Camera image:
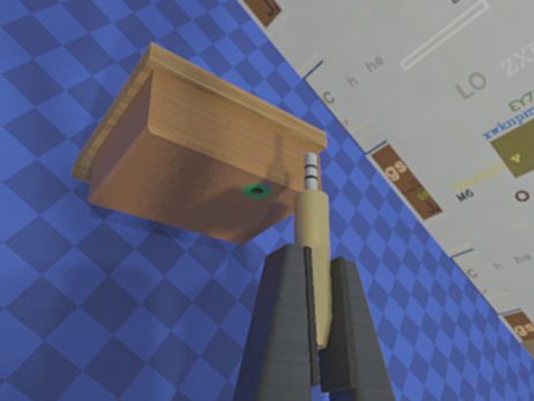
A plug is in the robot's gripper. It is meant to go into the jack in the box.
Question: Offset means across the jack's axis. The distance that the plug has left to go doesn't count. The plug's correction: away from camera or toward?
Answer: Away from the camera.

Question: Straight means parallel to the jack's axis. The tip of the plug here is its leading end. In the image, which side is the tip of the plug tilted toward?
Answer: Right

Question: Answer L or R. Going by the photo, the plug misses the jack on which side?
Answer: R

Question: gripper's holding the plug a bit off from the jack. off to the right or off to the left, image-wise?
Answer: to the right
